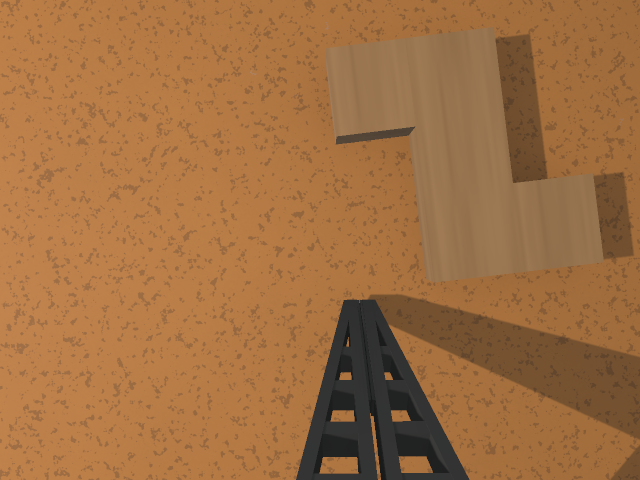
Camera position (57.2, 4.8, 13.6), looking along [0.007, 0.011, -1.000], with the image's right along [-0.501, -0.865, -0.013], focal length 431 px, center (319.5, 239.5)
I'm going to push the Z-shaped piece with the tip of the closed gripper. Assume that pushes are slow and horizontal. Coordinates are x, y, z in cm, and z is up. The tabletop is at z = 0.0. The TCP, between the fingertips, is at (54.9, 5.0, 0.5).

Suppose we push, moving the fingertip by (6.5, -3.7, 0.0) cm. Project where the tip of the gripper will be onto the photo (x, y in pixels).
(358, 60)

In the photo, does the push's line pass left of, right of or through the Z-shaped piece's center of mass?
Left of it

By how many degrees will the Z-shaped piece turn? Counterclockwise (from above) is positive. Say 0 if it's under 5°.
-26
